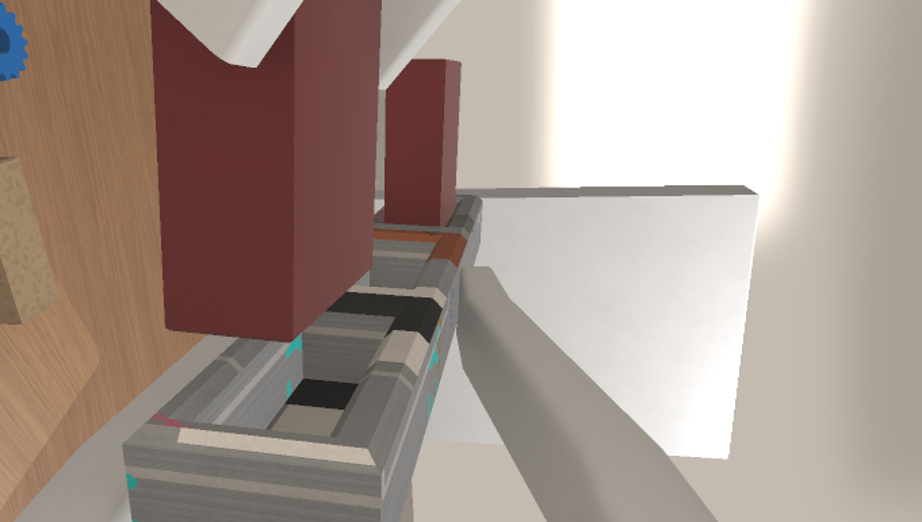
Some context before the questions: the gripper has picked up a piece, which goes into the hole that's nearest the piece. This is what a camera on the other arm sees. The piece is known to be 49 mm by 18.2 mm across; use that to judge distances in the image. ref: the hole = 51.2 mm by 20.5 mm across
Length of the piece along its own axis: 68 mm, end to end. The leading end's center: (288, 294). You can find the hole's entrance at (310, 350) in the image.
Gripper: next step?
Swing the piece's back end 2° left and 4° to the near side, pivoting on its leading end. Move the piece 3.5 mm right. Then push it straight in.

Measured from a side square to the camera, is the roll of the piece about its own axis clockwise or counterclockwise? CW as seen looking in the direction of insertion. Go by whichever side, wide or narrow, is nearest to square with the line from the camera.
Clockwise

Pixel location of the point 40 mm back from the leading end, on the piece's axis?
(289, 43)

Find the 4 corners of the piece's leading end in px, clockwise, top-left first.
(170, 330), (286, 263), (368, 270), (290, 343)

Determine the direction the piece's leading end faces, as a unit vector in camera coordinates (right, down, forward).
[-0.04, 0.96, 0.26]

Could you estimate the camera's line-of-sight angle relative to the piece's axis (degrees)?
75°

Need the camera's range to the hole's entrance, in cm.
12.0 cm

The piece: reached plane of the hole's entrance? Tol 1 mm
No

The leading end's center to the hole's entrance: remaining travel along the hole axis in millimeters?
10.4 mm

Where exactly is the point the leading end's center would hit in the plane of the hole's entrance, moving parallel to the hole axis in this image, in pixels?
(290, 351)

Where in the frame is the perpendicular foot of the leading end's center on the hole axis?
(309, 294)

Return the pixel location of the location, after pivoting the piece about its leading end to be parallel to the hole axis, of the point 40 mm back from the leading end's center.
(279, 41)
